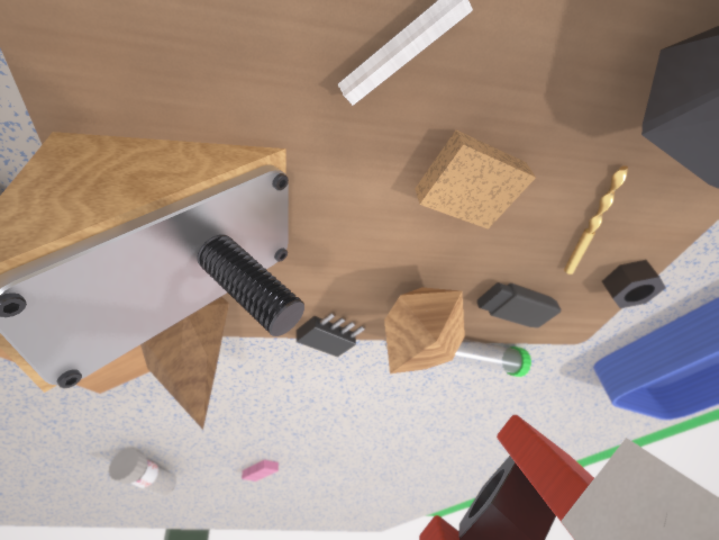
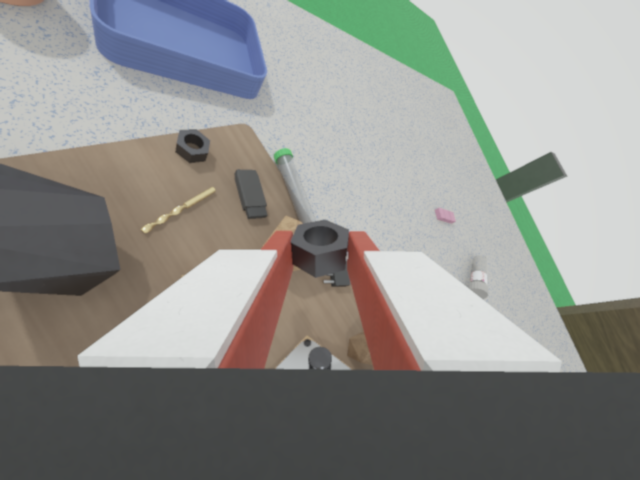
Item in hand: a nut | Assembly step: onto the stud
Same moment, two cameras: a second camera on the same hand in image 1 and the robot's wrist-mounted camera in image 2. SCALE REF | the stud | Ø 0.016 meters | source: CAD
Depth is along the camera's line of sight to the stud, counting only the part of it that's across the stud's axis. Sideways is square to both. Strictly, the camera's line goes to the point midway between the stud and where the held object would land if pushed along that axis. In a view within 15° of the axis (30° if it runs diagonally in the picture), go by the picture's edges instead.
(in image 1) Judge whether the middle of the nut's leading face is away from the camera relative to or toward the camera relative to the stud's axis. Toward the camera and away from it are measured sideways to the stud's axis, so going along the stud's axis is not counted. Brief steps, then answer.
Image 1: leading end at (486, 493), stud at (288, 319)
Image 2: leading end at (320, 257), stud at (320, 356)
Let g be the gap along the axis, d the offset away from image 1's camera, and s the offset downward in image 1
s ≈ -1.9 mm
In image 1 it looks 73.3 mm out along the axis: 0.9 g + 0.43 d = 73.3
In image 2 it looks 44.9 mm out along the axis: 0.5 g + 0.84 d - 0.19 s = 44.9
Solving: g = 78.4 mm, d = 6.3 mm
Answer: away

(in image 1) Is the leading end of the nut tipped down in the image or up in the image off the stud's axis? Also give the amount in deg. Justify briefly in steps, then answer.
Leading end at (486, 493)
10 mm back along its center line: (518, 521)
If it were straight, that would be at (518, 521)
The difference has a component of 0.0 px up in the image
At about 3.82 px/mm, that's 0.0 / 3.82 = 0.0 mm
Its tail end leans asin(0.0 / 10) = 0° that way
Answer: 0°
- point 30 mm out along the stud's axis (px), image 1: (352, 378)
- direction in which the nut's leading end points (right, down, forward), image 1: [-0.73, -0.56, 0.39]
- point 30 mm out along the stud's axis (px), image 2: (320, 328)
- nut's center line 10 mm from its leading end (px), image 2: (320, 241)
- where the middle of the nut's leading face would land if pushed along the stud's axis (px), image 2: (319, 347)
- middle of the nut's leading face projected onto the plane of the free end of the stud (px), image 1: (297, 320)
